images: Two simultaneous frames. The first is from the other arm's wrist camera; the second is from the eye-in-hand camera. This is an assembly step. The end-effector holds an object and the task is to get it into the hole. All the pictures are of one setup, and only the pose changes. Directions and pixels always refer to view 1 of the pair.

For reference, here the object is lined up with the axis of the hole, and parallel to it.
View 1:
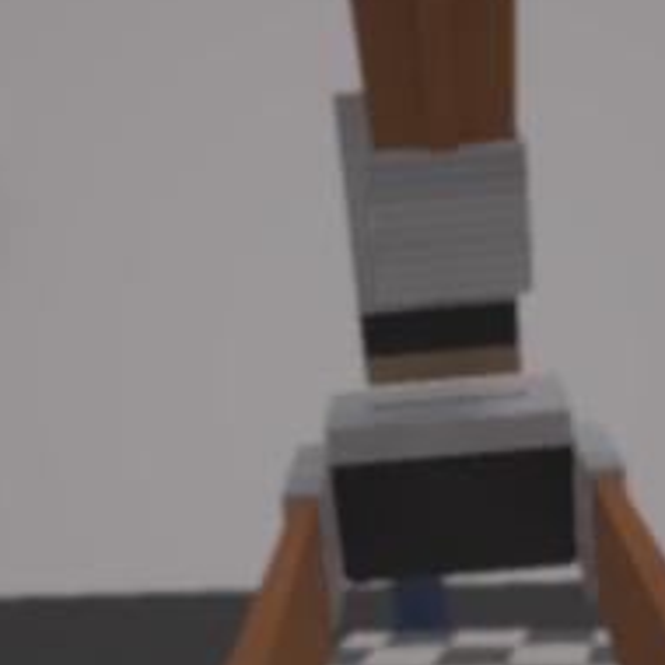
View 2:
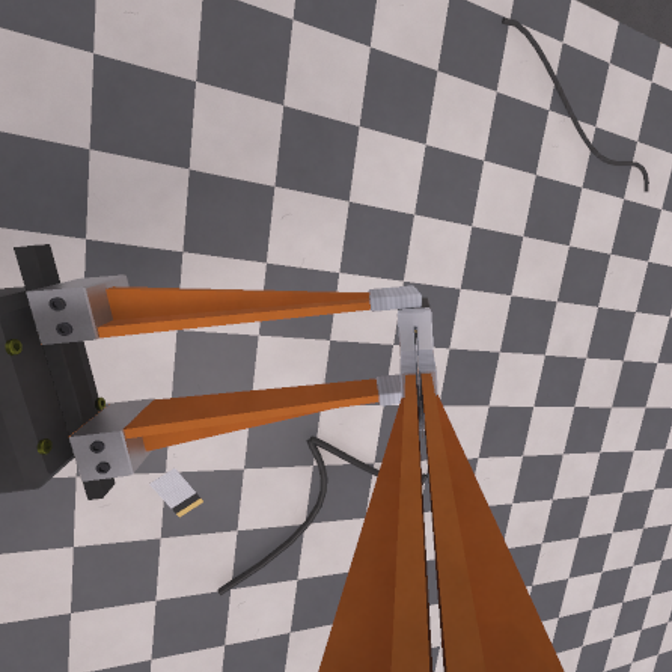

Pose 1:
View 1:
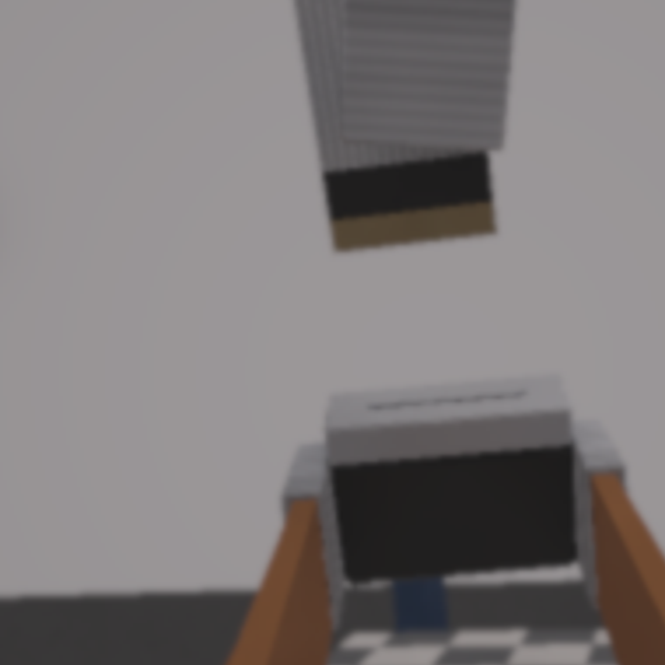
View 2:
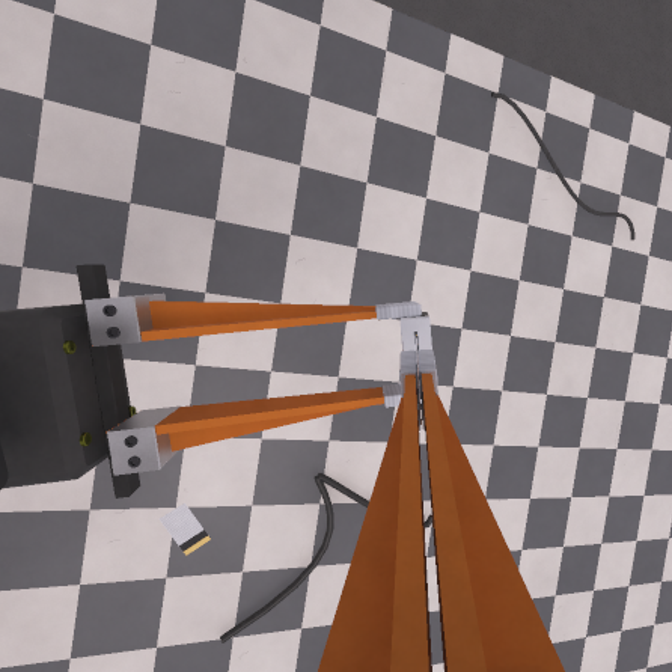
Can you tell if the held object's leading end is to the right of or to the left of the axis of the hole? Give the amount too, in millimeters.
left, 2 mm

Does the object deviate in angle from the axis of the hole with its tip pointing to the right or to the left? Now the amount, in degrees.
right, 2°

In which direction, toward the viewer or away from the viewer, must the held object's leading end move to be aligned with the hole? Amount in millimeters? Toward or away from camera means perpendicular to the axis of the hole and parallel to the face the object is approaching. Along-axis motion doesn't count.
0 mm
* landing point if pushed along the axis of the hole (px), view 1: (430, 401)
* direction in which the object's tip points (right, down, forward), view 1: [0.12, 0.92, 0.38]
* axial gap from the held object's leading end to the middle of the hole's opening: 21 mm

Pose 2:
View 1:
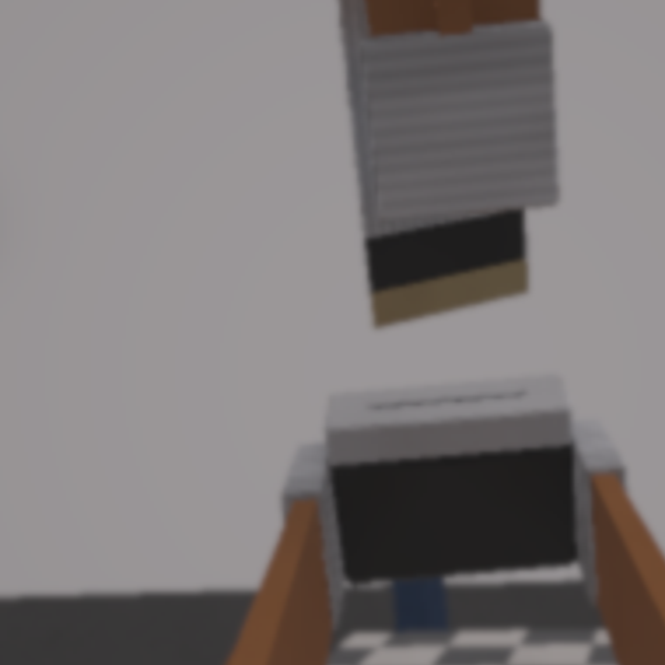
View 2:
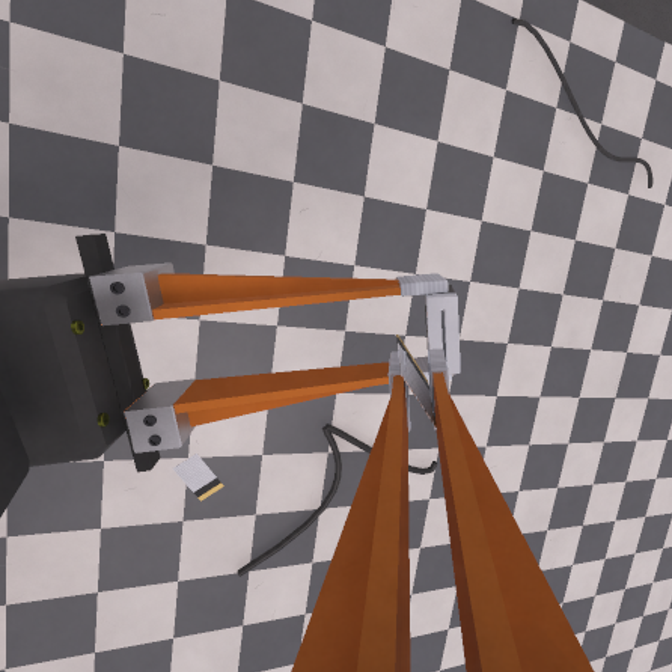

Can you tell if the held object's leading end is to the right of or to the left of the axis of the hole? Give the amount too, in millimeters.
right, 2 mm

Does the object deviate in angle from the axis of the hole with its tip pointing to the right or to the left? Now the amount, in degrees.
0°

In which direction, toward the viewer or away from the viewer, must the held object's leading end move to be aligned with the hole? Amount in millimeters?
away, 12 mm
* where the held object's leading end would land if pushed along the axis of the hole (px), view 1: (464, 440)
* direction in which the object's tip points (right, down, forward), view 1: [0.09, 0.94, 0.33]
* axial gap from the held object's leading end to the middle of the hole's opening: 16 mm

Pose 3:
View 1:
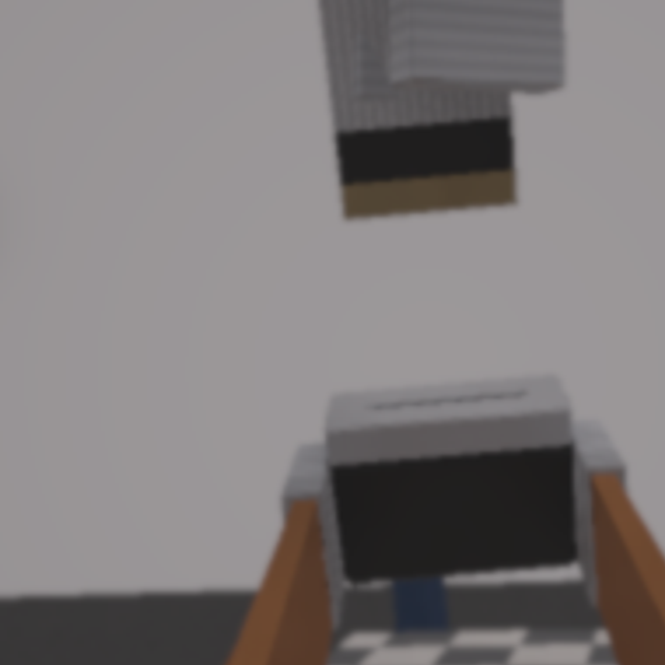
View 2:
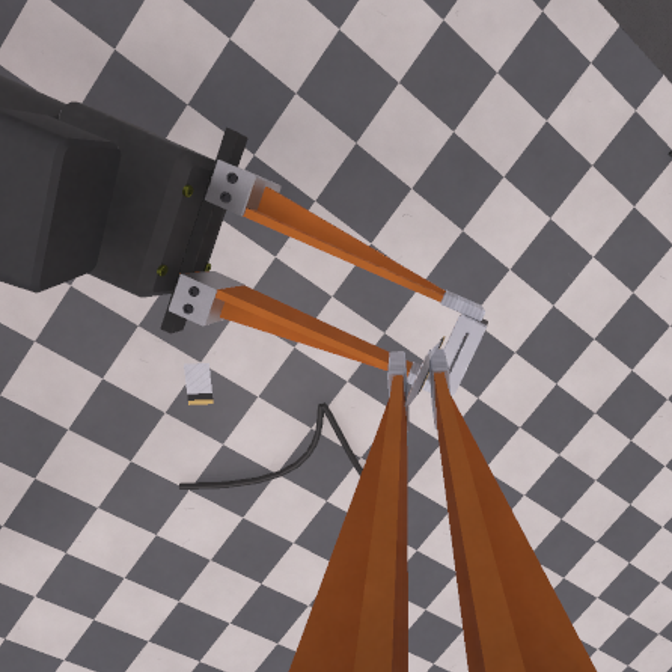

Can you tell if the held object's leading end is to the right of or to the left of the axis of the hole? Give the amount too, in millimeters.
0 mm

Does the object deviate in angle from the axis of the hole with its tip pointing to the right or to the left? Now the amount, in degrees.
0°

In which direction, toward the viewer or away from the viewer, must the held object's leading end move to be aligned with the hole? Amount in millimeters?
away, 6 mm
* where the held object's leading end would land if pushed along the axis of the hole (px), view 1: (448, 418)
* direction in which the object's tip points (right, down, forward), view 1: [0.09, 0.92, 0.37]
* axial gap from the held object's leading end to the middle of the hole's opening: 26 mm

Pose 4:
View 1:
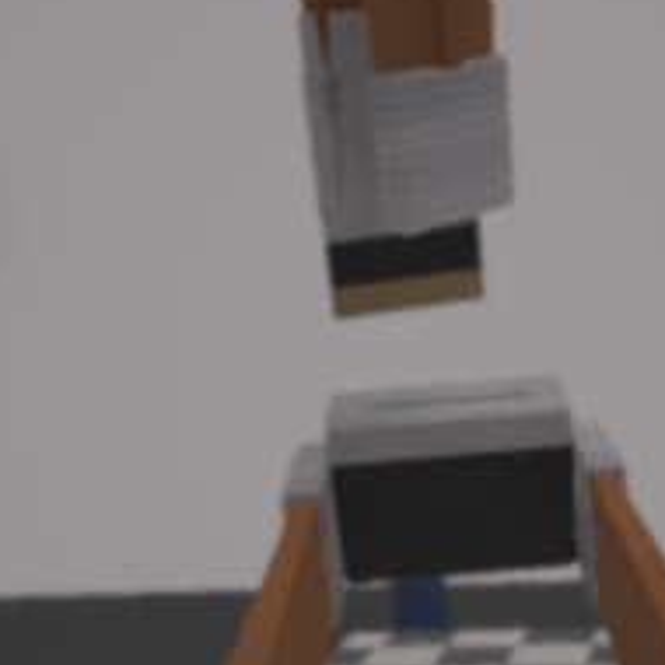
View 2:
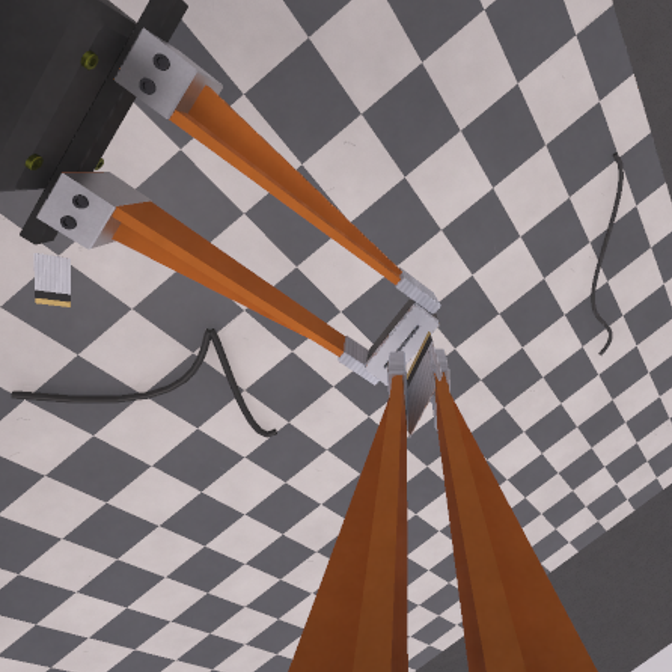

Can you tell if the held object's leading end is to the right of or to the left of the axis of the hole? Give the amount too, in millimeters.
left, 4 mm

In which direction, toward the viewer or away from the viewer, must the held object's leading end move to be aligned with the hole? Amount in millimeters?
toward, 4 mm
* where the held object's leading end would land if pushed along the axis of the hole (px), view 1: (418, 390)
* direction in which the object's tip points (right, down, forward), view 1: [0.09, 0.94, 0.32]
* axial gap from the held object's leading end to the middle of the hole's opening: 12 mm
